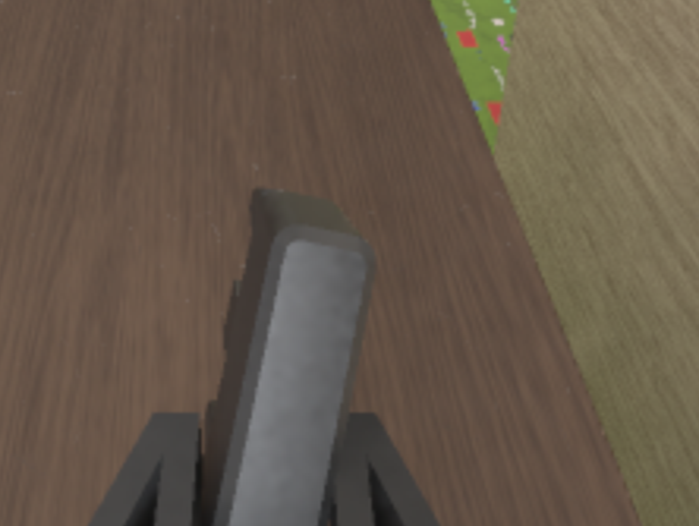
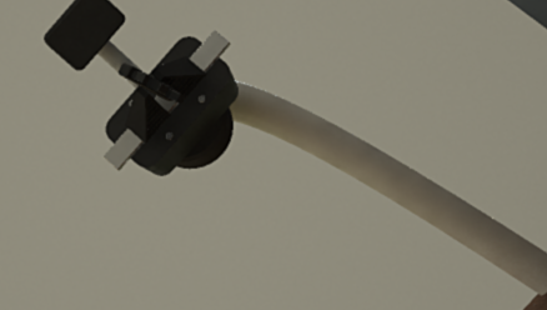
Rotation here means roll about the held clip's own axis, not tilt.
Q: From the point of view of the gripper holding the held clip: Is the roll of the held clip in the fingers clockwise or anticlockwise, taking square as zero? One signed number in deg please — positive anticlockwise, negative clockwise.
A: -12
